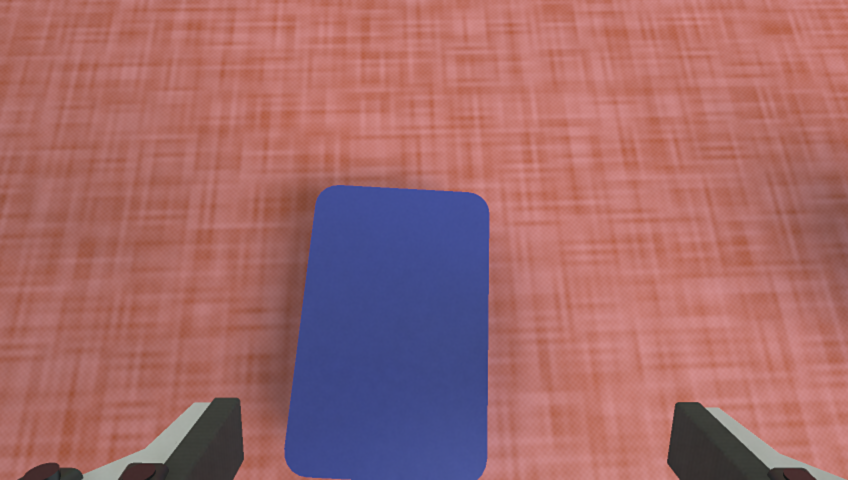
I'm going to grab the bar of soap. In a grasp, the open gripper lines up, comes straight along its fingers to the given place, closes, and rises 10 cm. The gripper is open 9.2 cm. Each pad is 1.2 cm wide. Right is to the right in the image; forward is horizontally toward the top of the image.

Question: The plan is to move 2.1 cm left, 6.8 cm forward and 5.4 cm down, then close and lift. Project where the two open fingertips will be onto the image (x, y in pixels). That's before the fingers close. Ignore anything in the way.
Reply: (255, 218) and (509, 223)

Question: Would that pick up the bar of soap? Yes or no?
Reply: Yes

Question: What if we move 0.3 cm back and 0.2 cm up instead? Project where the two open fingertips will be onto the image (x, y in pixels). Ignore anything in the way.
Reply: (238, 447) and (676, 450)

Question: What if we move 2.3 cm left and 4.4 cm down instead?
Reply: (214, 419) and (521, 422)

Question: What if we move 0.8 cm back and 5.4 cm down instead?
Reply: (297, 444) and (587, 446)
